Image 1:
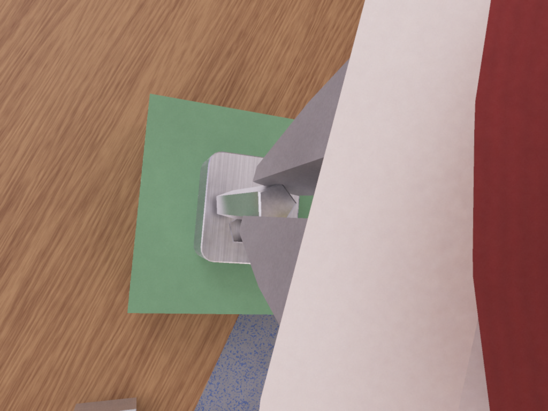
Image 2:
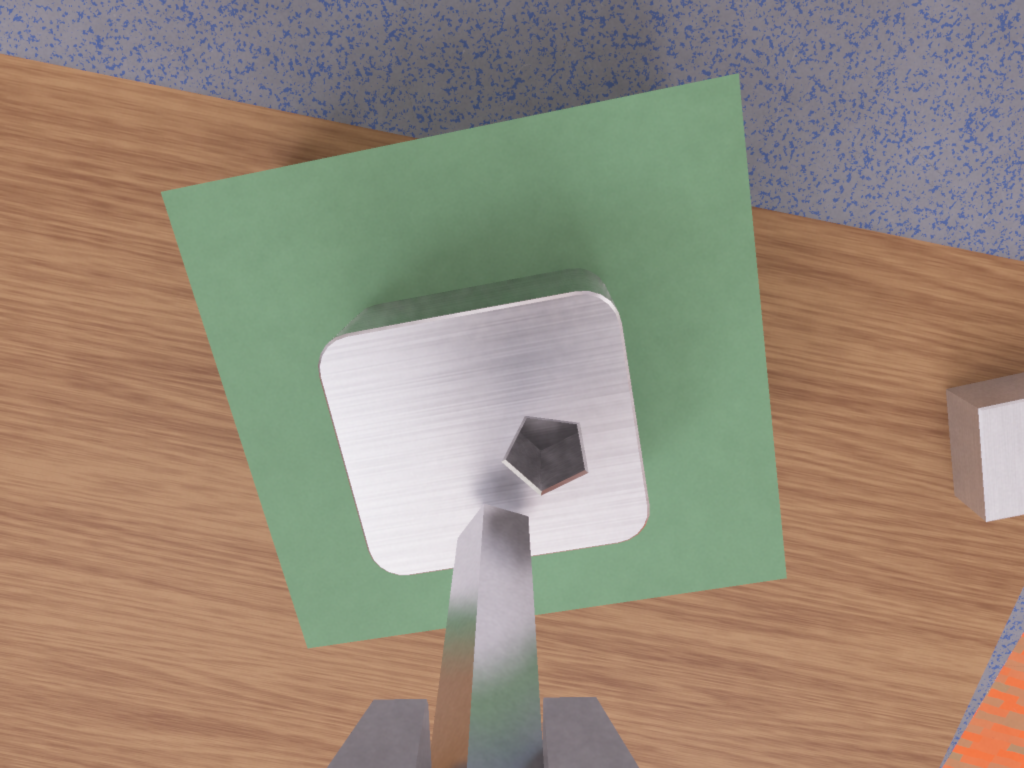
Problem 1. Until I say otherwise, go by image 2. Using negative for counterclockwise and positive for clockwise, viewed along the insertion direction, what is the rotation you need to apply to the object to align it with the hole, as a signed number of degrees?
-10°

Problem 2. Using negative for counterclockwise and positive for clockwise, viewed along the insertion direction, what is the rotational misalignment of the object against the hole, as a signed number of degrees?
+10°

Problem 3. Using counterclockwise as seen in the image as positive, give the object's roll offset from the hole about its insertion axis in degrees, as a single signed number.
-10

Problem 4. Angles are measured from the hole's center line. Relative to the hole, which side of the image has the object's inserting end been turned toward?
Left

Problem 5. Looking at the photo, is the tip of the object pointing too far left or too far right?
It's pointing too far left.

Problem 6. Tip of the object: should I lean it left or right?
Right.

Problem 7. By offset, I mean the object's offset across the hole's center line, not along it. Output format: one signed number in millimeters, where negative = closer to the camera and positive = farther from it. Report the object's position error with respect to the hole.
12.8

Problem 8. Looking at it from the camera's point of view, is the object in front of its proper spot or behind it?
behind

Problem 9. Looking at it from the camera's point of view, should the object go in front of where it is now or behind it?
front

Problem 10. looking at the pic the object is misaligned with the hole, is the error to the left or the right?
to the left

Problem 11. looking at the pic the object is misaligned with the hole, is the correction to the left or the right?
to the right
